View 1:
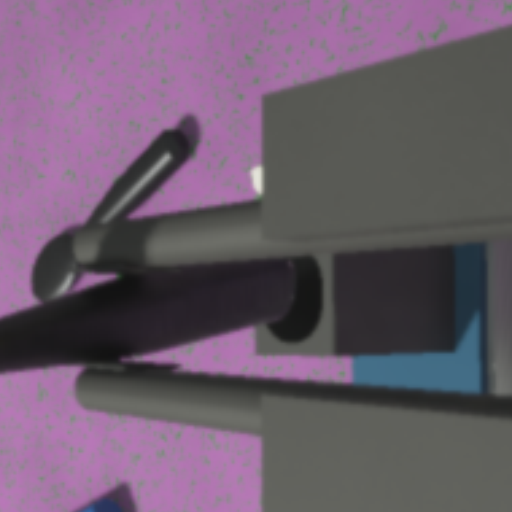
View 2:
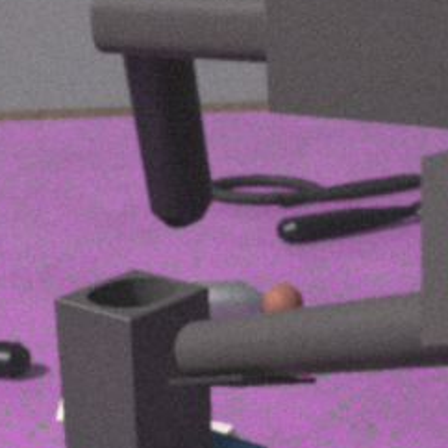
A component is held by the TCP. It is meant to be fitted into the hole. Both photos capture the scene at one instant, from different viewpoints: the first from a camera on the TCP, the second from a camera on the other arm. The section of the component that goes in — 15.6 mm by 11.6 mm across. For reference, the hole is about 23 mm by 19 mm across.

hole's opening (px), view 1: [291, 294]
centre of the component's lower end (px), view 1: [283, 280]
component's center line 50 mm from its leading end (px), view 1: [88, 325]
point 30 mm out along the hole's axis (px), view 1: [196, 292]
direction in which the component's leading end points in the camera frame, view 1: [0.78, -0.18, 0.60]
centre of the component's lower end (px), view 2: [185, 219]
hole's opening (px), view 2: [132, 292]
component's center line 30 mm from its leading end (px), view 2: [163, 91]
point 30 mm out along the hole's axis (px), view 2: [126, 168]
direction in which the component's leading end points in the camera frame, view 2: [0.12, 0.82, 0.56]
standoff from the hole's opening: 20 mm
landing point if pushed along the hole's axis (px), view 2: [187, 303]
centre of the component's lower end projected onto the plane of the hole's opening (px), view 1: [345, 282]

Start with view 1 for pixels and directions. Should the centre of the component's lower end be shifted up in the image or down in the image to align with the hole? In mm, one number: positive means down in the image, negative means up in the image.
3

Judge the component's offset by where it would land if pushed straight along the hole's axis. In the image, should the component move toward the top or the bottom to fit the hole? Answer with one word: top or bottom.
bottom

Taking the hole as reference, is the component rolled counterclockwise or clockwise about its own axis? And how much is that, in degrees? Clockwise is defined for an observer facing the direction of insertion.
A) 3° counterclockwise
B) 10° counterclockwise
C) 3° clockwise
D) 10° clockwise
D

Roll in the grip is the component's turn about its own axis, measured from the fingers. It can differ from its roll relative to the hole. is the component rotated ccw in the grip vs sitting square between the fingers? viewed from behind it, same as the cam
no

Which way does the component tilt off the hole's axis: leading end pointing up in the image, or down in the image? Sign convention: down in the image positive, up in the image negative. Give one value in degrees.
-11

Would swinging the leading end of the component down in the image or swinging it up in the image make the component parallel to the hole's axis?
down

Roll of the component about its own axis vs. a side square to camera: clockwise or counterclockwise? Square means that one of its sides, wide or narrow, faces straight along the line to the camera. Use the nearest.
clockwise

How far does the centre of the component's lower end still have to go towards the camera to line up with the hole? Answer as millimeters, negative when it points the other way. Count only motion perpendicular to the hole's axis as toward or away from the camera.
-15

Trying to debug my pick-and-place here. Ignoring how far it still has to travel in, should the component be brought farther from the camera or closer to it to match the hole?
Farther
